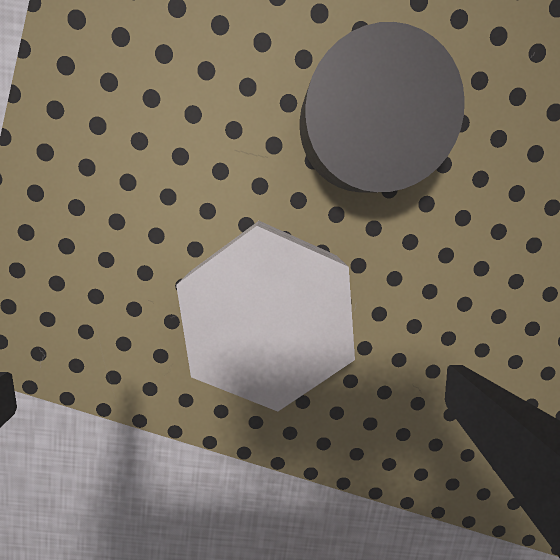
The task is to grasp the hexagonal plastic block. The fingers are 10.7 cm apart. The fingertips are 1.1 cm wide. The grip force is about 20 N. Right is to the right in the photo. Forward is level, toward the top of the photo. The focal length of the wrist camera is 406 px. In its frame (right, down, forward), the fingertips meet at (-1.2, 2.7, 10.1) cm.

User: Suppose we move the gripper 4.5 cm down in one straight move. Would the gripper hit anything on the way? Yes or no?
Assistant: No
